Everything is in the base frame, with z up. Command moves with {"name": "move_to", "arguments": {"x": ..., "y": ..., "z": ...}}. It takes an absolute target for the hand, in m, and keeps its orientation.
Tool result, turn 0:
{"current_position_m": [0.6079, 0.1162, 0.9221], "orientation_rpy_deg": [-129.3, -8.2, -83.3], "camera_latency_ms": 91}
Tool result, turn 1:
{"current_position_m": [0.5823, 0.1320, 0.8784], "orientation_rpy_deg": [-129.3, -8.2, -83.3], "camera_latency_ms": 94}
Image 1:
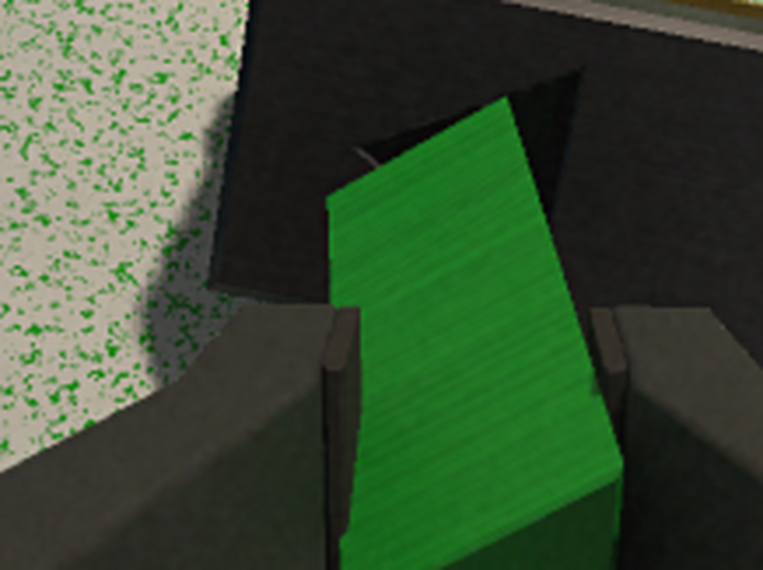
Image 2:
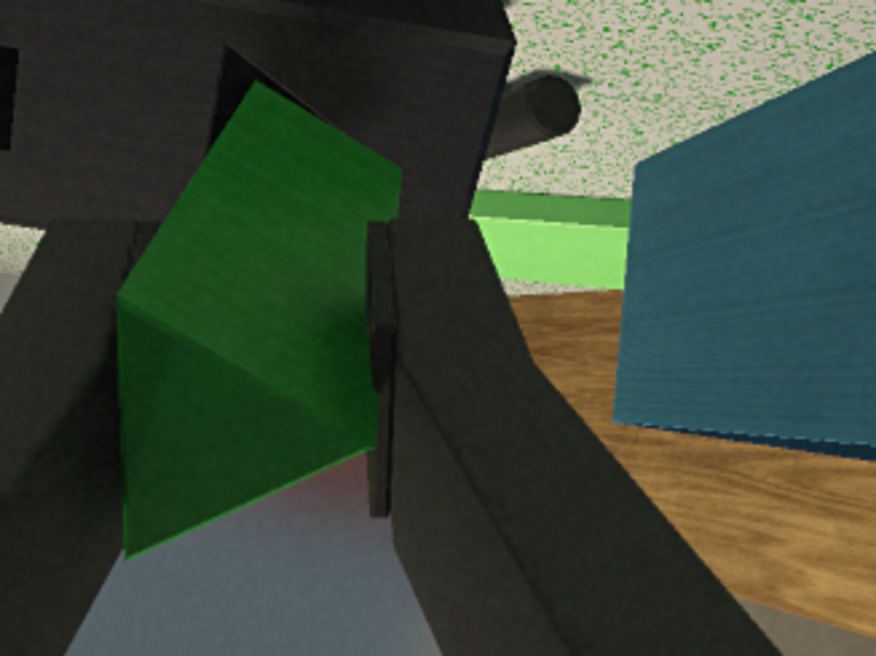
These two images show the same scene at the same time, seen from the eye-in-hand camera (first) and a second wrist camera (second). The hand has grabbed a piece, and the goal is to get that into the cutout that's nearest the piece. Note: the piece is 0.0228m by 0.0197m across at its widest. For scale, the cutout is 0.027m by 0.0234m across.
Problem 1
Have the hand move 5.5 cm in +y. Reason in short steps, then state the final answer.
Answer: Now at [0.5823, 0.1320, 0.8784]
Move by [0.0000, 0.0550, 0.0000]
x: 0.5823 + 0.0000 = 0.5823
y: 0.1320 + 0.0550 = 0.1870
z: 0.8784 + 0.0000 = 0.8784
=> {"name": "move_to", "arguments": {"x": 0.5823, "y": 0.1870, "z": 0.8784}}
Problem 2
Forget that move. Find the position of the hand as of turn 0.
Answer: [0.6079, 0.1162, 0.9221]
